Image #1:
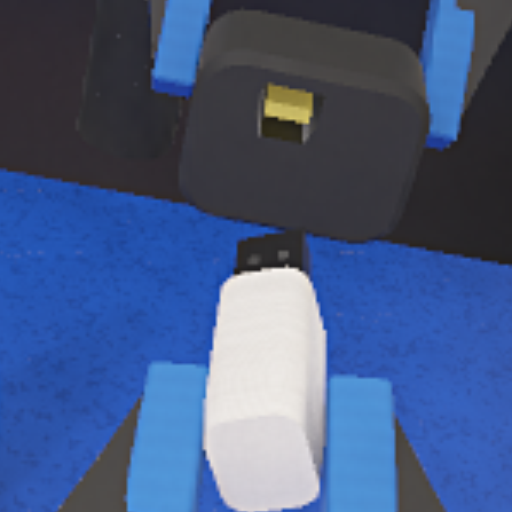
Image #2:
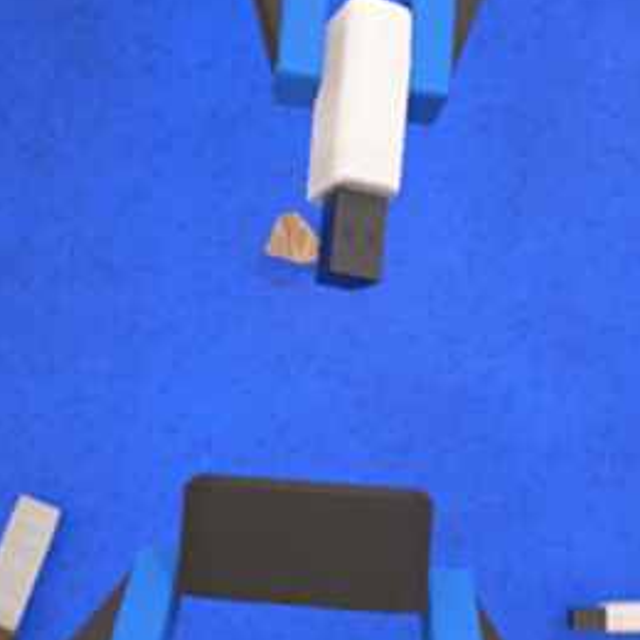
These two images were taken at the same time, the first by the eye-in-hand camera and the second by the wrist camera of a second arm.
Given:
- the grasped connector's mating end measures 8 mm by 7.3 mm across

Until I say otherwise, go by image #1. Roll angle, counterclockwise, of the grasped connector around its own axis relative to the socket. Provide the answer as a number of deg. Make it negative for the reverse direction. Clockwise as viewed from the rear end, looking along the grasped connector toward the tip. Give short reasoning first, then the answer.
Across its tip, its midline runs from (245, 263) to (310, 252)
Matched to the socket, that would run from (245, 251) to (310, 264)
So it's rolled about 26° counterclockwise
Final answer: +26
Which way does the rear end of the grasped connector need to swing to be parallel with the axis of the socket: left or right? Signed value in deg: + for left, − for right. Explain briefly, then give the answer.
Tip at (277, 257)
30 mm back along its center line: (265, 418)
If it were straight, that would be at (268, 426)
The difference has a component of 3.3 px left
At about 10.09 px/mm, that's 3.3 / 10.09 = 0.3 mm
Its rear end leans asin(0.3 / 30) = 1° that way, so its tip points right
Final answer: -1
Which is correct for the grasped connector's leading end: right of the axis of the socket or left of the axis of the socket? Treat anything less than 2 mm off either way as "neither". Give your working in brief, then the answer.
Tip at (277, 257), socket at (287, 115)
Gap along the axis ≈ 28.8 mm
Pushed straight in, it lands at (284, 144)
Its miss has a component of 1.9 px left
Scale that way ≈ 7.12 px/mm
Offset = 1.9 / 7.12 = 0.3 mm
Final answer: neither
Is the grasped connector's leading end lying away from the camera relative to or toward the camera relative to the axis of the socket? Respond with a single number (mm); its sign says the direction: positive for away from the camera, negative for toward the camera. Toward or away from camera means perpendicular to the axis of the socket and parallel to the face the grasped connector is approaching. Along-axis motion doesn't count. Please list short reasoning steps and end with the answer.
Image #1: tip at (277, 257), socket at (287, 115)
Image #2: tip at (343, 282), socket at (333, 484)
Let g be the gap along the axis, d the offset away from image #1's camera, and s the offset to the right in image #1
s ≈ -0.3 mm
In image #1 it looks 17.1 mm out along the axis: 0.45 g + 0.89 d = 17.1
In image #2 it looks 28.6 mm out along the axis: 1.0 g - 0.04 d + 0.01 s = 28.6
Solving: g = 28.8 mm, d = 4.7 mm
Final answer: +4.7
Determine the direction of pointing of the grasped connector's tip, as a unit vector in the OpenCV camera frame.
[0.07, -0.55, 0.83]
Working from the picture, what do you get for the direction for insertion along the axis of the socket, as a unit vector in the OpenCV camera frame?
[0.06, -0.58, 0.82]
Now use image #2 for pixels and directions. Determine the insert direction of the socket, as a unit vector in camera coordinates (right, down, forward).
[-0.07, 1.00, -0.03]
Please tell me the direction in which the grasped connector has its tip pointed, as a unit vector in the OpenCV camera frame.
[-0.09, 1.00, 0.01]
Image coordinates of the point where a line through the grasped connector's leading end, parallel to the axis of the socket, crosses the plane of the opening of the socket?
(328, 485)
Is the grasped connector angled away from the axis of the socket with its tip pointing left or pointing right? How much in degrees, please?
1° left
